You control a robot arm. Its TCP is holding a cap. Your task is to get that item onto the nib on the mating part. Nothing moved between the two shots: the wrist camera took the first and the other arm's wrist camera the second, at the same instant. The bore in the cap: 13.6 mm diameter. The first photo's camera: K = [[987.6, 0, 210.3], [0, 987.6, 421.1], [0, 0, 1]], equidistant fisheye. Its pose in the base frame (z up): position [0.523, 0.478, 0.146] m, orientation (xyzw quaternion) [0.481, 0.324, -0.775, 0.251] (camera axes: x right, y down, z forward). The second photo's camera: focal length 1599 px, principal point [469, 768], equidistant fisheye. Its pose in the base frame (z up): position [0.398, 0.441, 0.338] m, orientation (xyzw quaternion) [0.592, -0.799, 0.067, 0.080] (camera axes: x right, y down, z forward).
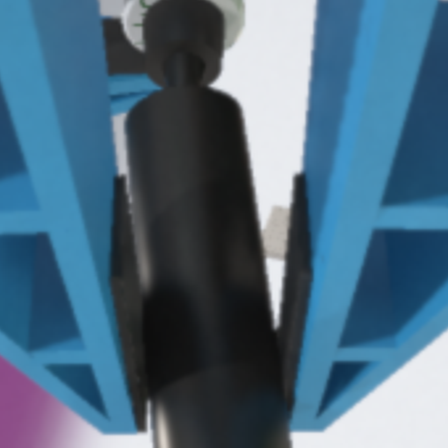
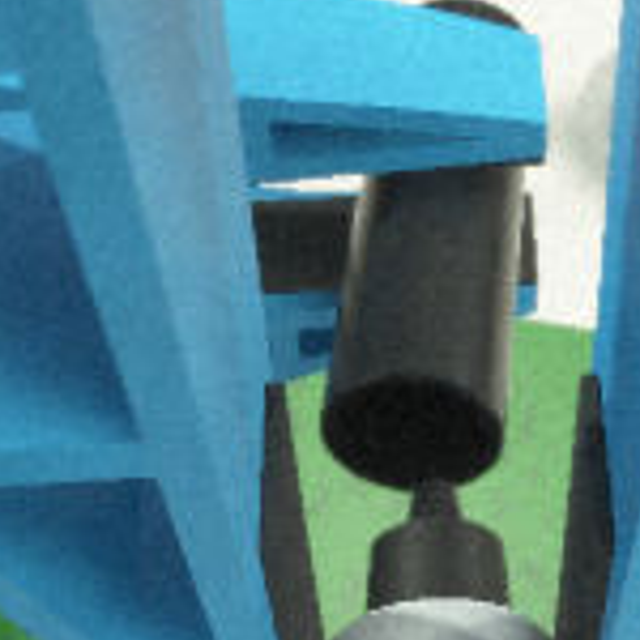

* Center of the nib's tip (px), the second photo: [435, 491]
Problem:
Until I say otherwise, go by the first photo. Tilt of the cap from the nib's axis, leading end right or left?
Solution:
Left
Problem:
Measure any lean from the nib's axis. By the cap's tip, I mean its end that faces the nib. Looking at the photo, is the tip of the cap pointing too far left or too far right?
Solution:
It's pointing too far left.
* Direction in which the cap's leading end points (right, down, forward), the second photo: [-0.07, 0.88, -0.48]
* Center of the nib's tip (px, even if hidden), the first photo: [183, 97]
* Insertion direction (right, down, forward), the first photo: [-0.01, -0.92, 0.40]
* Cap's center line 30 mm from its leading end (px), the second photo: [439, 210]
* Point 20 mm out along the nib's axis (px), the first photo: [182, 211]
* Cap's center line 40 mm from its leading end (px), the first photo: [216, 395]
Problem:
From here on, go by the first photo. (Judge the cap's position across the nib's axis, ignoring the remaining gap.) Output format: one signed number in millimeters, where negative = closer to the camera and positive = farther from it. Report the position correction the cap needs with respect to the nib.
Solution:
1.9
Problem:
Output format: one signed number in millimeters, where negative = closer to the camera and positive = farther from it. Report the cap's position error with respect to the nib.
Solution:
-1.9
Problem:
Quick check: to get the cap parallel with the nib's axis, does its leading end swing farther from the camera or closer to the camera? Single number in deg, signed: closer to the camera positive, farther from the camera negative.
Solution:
-6
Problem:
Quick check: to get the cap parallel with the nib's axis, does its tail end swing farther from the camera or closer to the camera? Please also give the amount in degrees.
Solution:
Closer, 6°
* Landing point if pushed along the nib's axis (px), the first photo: [184, 88]
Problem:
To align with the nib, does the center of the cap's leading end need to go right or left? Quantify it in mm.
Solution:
Left, 0.1 mm
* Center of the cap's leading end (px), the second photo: [411, 437]
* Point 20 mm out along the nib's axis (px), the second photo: [430, 310]
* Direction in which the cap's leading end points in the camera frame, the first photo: [-0.11, -0.95, 0.30]
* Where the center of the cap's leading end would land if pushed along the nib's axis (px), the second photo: [412, 492]
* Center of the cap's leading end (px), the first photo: [183, 119]
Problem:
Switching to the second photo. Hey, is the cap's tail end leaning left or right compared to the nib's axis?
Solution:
Right
